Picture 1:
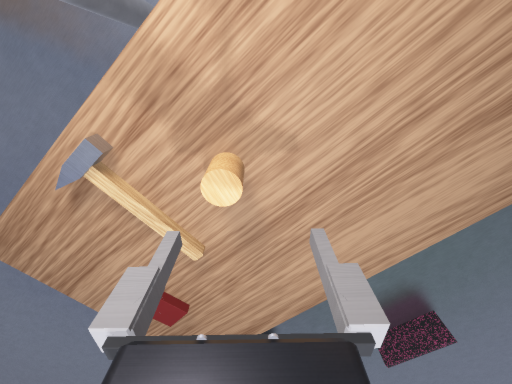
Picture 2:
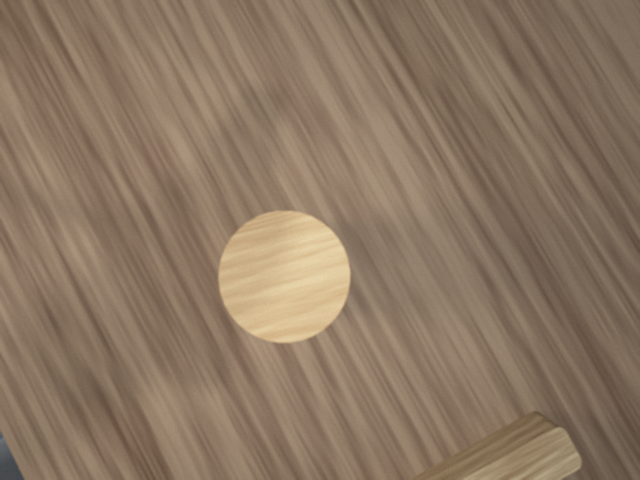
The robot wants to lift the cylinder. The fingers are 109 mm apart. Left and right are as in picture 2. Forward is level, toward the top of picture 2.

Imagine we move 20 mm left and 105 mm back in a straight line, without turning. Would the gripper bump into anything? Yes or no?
No
